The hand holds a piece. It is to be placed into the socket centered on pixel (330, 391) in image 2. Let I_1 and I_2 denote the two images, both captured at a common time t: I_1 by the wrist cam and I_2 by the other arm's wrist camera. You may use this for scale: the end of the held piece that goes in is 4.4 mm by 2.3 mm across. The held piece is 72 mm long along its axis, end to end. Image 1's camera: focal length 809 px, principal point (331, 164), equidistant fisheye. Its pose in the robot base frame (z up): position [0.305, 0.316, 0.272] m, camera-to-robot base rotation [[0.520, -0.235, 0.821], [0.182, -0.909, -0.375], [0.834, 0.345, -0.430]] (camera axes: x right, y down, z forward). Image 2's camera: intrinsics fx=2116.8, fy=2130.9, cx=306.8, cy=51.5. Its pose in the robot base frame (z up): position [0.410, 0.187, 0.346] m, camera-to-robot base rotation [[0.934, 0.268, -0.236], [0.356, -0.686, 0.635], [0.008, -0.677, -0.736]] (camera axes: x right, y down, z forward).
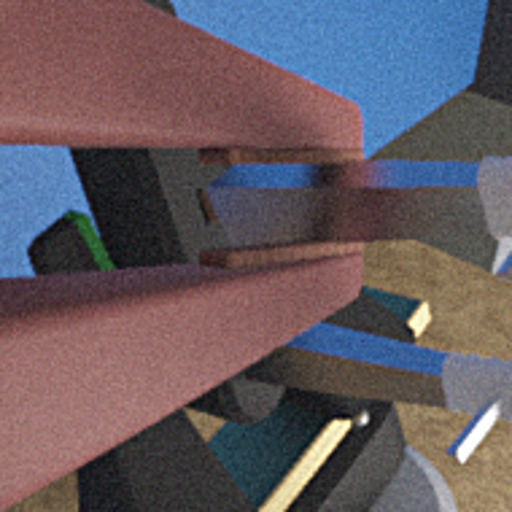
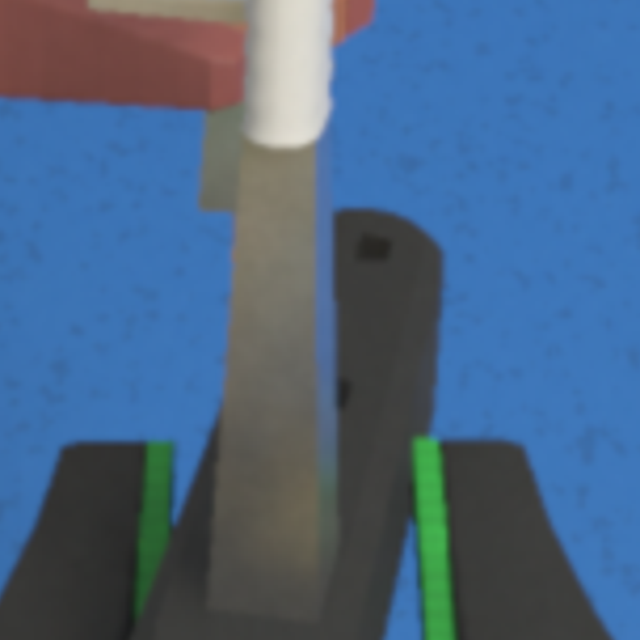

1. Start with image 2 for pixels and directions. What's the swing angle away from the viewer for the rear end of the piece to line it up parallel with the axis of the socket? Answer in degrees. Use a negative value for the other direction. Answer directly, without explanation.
-2.4
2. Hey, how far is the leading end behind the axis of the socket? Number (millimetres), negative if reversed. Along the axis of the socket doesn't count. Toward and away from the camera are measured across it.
4.6
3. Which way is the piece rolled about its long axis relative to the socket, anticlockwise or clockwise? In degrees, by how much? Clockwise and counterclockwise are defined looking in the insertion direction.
anticlockwise, 4.8 deg
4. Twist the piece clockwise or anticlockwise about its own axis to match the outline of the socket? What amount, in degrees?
clockwise, 4.8 deg
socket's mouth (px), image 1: (208, 203)
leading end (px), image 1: (210, 202)
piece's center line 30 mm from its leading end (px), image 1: (425, 199)
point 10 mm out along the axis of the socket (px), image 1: (263, 206)
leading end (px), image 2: (251, 251)
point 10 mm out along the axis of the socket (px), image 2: (334, 271)
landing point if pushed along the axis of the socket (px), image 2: (249, 354)
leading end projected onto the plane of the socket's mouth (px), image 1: (163, 200)
